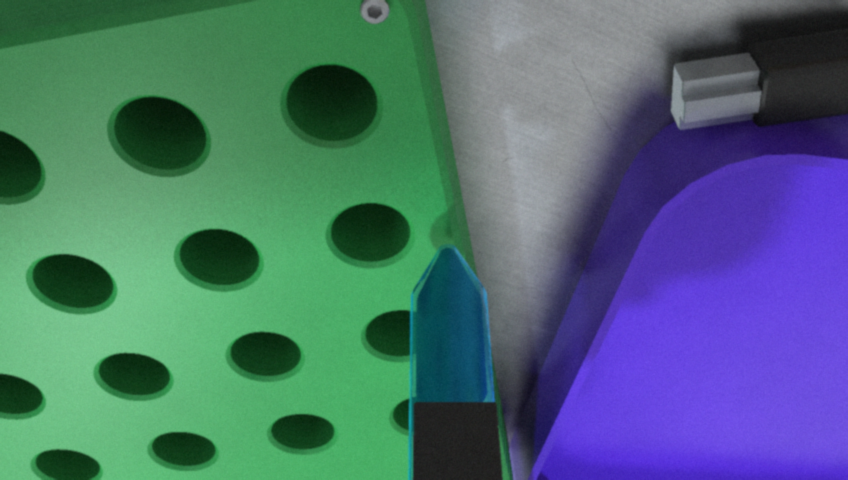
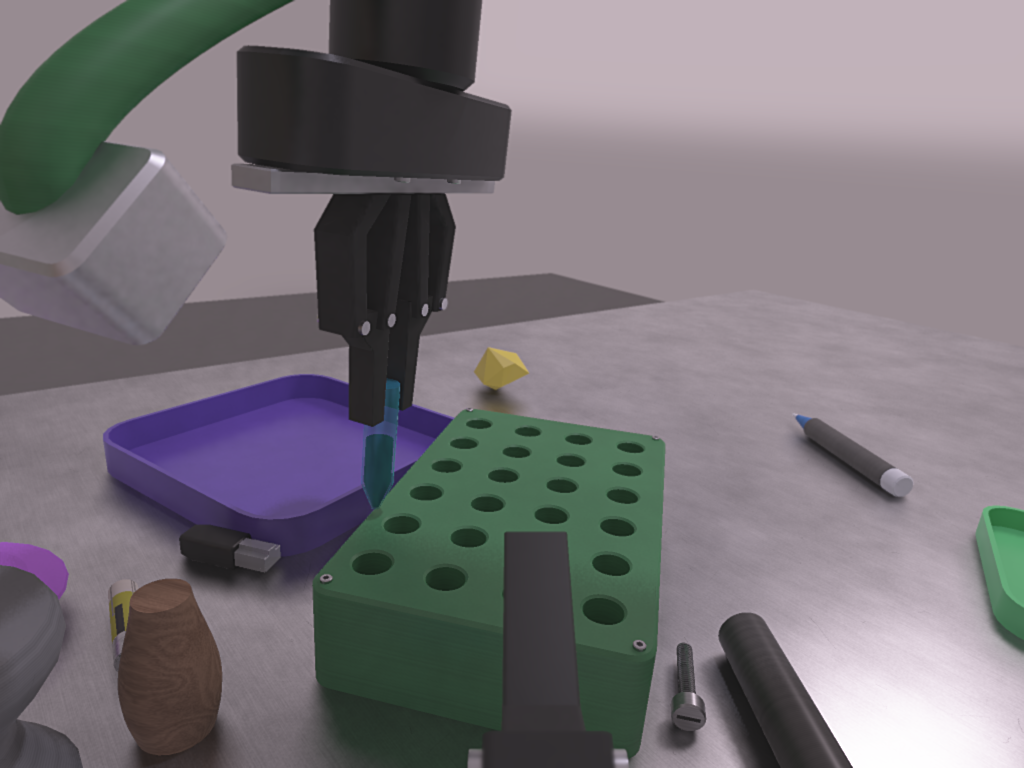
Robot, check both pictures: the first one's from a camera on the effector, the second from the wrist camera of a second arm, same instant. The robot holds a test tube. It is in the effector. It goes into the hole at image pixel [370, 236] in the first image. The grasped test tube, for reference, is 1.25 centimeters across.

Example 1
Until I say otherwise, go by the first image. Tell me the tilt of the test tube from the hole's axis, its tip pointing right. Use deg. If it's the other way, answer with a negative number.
3
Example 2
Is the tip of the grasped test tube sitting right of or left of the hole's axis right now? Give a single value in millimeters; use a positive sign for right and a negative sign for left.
13.2
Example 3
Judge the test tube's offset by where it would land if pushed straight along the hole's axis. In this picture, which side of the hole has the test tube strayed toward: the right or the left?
It has strayed toward the right.
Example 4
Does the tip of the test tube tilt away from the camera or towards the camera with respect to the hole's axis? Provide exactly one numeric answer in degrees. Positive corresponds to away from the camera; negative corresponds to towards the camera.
-1
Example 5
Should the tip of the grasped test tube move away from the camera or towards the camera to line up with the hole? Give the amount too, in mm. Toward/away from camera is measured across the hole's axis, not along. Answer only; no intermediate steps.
Towards, 2.0 mm
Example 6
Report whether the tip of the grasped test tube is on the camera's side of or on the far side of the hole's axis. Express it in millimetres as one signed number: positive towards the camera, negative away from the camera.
-2.0
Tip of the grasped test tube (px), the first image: (447, 250)
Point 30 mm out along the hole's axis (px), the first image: (371, 374)
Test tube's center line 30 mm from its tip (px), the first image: (451, 393)
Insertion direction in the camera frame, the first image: [-0.05, -0.68, 0.73]
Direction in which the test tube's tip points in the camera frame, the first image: [0.00, -0.70, 0.72]
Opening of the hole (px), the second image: (401, 523)
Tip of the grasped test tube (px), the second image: (375, 507)
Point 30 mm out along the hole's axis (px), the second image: (402, 453)
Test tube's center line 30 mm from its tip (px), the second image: (379, 439)
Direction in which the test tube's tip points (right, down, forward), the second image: [-0.12, 0.94, 0.32]
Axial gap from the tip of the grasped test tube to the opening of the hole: 2.3 mm
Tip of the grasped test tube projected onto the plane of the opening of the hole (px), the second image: (375, 512)
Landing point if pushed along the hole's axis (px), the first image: (446, 241)
